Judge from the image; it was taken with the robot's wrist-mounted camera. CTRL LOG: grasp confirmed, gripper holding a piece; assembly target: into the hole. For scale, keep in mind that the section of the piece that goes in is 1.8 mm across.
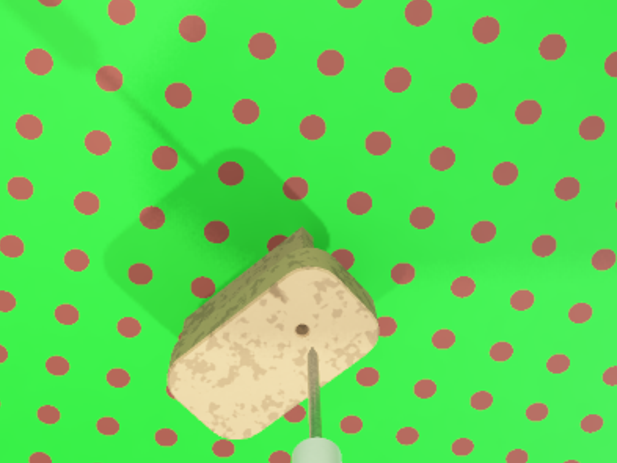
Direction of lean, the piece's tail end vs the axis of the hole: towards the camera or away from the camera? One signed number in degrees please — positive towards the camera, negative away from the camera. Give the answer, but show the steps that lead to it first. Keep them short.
If it were straight, the piece would be seen about 33° from end-on
It's seen about 32° from end-on
Its tail end leans 33 - 32 = 1° towards the camera, so its tip points away from the camera
=> +1
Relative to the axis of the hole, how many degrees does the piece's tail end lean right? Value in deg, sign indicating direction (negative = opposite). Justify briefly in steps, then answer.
Tip at [312, 347]
20 mm back along its center line: [315, 423]
If it were straight, that would be at [316, 425]
The difference has a component of 1.1 px left
At about 7.11 px/mm, that's 1.1 / 7.11 = 0.2 mm
Its tail end leans asin(0.2 / 20) = 1° that way, so its tip points right
=> -1
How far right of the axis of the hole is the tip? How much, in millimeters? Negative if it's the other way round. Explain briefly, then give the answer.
Tip at [312, 347], hole at [301, 330]
Gap along the axis ≈ 6.3 mm
Pushed straight in, it lands at [311, 326]
Its miss has a component of 9.4 px right
Scale that way ≈ 5.97 px/mm
Offset = 9.4 / 5.97 = 1.6 mm
=> +1.6
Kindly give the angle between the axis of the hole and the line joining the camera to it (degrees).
32°
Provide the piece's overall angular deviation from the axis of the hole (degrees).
1°
